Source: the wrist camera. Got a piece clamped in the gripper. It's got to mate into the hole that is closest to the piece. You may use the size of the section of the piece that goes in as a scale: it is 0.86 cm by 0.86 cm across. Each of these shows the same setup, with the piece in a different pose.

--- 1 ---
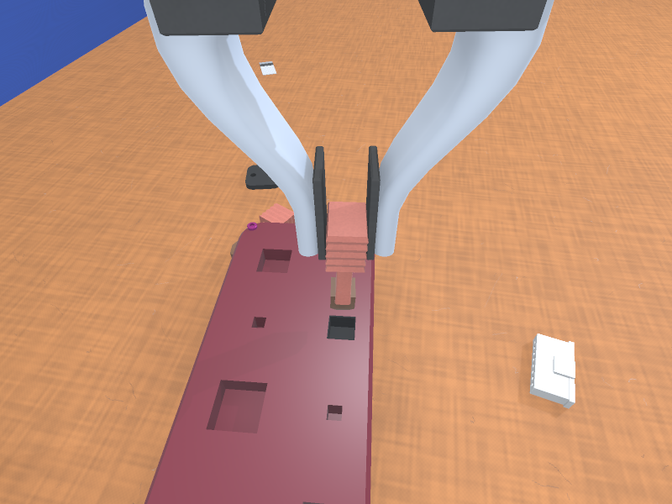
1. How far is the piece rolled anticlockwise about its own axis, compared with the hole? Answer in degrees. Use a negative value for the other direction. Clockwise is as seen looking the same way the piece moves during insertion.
4
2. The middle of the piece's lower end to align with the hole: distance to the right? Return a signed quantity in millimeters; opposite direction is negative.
-0.3
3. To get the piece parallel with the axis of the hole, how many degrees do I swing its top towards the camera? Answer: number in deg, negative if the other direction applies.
0
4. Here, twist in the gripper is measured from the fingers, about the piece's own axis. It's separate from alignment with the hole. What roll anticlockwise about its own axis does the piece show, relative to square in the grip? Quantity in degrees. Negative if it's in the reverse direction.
0
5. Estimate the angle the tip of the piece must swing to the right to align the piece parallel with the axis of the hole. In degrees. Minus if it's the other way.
2
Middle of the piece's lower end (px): (342,304)
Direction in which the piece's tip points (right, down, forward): [-0.02, 0.68, 0.73]

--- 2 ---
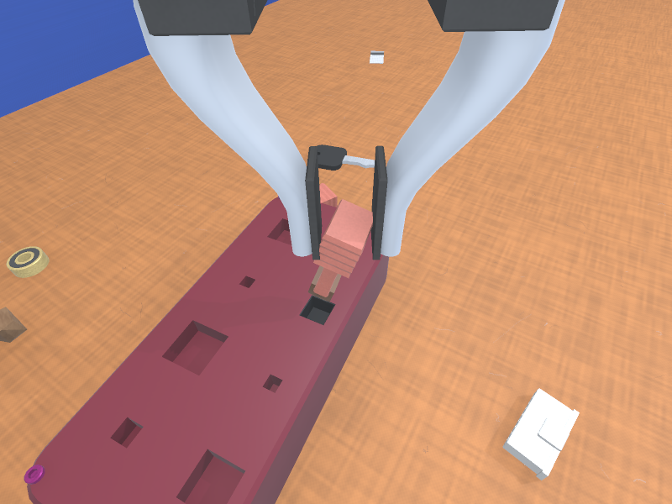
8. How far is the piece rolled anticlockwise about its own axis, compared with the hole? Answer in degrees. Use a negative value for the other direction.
7
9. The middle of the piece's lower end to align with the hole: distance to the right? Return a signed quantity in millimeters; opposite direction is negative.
-1.8
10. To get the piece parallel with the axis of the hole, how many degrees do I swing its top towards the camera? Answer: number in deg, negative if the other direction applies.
-10
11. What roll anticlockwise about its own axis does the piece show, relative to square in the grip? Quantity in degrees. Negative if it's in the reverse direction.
-19
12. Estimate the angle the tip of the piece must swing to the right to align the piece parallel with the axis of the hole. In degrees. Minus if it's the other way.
14
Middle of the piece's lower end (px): (320,292)
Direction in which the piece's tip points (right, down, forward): [-0.24, 0.55, 0.80]

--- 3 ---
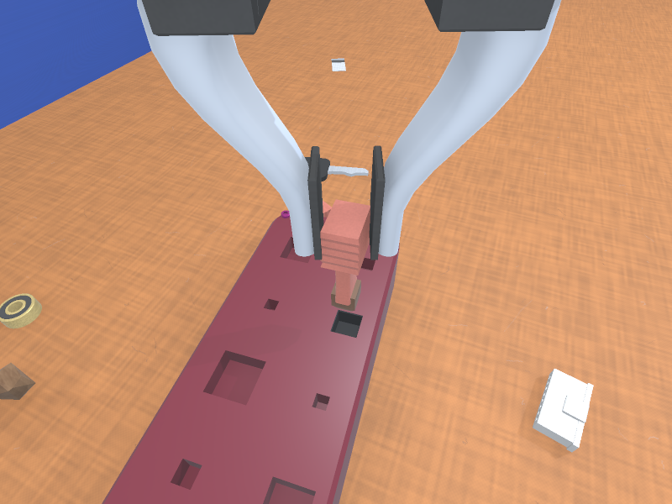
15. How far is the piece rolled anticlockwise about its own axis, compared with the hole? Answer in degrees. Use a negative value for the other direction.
0
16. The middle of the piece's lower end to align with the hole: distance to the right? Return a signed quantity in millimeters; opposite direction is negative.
0.3
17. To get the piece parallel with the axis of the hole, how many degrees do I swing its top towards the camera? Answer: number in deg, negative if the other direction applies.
0
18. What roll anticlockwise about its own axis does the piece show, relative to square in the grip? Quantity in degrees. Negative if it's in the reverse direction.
-16
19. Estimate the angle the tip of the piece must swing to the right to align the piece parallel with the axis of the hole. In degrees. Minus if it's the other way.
0
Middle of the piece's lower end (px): (346,304)
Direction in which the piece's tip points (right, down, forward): [0.02, 0.68, 0.73]
